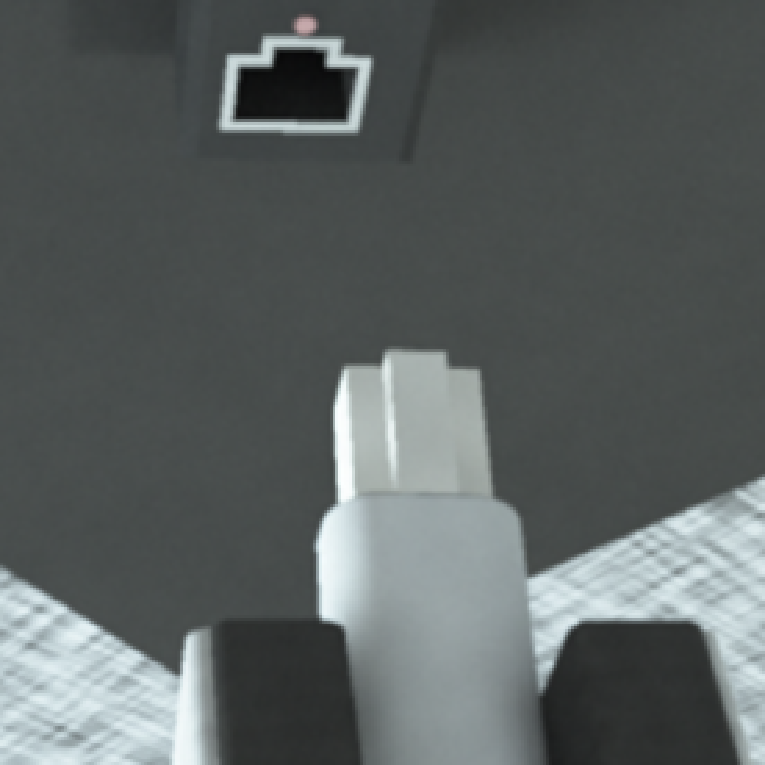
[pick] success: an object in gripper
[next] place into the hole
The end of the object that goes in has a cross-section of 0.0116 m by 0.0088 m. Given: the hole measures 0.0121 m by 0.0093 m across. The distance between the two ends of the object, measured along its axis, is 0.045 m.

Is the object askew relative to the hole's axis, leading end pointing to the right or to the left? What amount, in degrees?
right, 2.4 degrees
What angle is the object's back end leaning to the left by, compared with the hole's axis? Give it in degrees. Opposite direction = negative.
2.4
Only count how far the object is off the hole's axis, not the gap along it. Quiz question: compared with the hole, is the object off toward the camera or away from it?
Away from it
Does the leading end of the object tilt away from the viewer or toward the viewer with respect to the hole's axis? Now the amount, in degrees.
toward, 3.7 degrees
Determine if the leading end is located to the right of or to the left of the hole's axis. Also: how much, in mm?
right, 7.1 mm
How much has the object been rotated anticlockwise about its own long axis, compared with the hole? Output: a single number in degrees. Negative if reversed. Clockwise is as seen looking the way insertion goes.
0.5
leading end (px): (405, 388)
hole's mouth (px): (294, 94)
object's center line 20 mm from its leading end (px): (420, 580)
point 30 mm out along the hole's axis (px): (315, 308)
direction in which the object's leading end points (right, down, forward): [0.04, -0.86, 0.50]
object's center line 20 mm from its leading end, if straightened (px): (429, 571)
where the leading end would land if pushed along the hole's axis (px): (366, 96)
